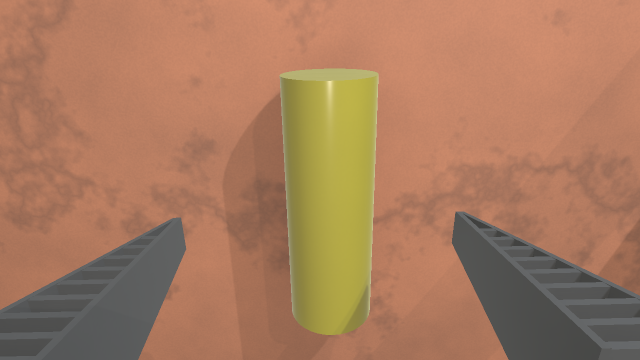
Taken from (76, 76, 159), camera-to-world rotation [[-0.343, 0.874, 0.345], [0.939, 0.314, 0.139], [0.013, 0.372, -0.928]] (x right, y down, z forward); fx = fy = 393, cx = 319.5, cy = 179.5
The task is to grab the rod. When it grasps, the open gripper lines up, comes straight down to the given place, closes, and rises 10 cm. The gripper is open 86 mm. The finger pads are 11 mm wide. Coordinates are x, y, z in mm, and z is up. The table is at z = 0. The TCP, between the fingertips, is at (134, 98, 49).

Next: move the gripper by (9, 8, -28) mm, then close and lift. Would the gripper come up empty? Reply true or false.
false
